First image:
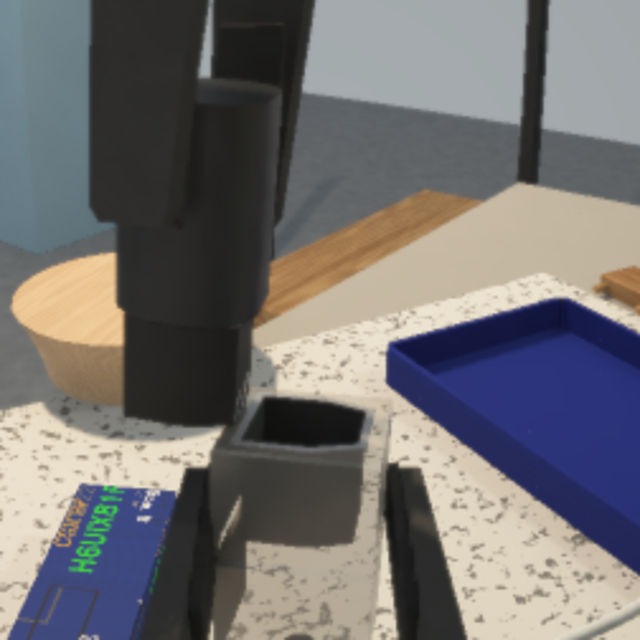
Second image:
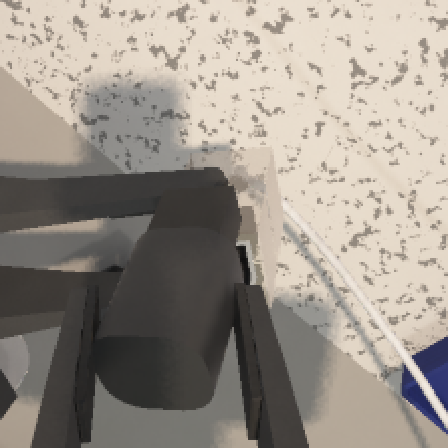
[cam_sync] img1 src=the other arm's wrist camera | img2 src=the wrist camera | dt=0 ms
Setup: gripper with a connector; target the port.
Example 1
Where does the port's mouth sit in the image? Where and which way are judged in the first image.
x=307, y=422
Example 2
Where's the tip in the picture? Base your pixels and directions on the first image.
x=190, y=401
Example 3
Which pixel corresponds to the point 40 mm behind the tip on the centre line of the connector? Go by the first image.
x=202, y=99
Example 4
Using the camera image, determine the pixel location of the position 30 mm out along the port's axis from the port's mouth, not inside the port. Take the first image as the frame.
x=314, y=192
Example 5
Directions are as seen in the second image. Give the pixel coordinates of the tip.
x=206, y=214
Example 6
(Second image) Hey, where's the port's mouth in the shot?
x=217, y=274
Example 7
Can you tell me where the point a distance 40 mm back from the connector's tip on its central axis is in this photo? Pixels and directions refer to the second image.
x=153, y=368
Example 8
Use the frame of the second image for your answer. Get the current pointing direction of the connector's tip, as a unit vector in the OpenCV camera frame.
[0.24, -0.49, 0.84]
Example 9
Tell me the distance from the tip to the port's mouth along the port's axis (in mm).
0.8 mm
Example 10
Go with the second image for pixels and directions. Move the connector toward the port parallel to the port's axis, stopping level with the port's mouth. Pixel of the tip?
x=207, y=212
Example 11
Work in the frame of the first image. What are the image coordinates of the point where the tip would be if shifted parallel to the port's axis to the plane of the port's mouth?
x=190, y=407
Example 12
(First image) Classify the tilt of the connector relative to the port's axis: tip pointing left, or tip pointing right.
Left
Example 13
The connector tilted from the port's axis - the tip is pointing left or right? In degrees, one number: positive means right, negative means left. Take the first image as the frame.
-3
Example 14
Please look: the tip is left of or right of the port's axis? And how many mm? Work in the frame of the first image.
Left, 15.2 mm
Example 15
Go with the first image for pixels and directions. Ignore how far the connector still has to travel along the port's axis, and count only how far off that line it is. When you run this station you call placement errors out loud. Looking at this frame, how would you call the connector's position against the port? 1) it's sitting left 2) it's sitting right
1
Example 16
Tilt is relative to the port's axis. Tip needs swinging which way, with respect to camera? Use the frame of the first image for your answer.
Toward the camera.
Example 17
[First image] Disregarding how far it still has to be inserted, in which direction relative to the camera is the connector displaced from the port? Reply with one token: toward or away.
away
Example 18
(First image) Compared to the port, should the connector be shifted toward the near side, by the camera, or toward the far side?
Toward the near side, 4.2 mm.
